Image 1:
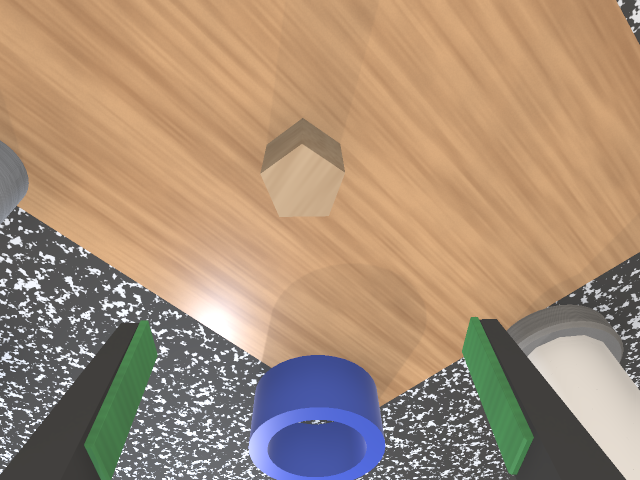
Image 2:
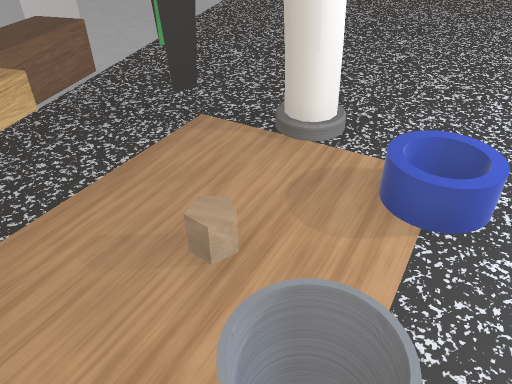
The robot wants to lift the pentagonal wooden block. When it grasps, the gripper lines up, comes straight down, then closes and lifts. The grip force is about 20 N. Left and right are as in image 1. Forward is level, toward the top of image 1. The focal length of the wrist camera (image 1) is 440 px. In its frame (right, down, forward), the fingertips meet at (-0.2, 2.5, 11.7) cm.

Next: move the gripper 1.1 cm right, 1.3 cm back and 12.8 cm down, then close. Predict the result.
It's held firmly, and lifts cleanly.

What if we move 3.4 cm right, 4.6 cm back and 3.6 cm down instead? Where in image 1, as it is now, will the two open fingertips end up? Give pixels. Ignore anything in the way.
(292, 353) and (502, 350)

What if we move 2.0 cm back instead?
(167, 387) and (453, 383)

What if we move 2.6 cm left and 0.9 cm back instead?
(65, 361) and (368, 357)

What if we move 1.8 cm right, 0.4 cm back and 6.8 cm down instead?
(250, 220) and (456, 219)

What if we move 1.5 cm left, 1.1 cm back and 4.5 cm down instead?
(155, 270) and (383, 268)

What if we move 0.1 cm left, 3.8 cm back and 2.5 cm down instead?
(193, 362) and (423, 359)

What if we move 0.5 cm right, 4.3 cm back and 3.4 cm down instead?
(216, 352) and (432, 350)
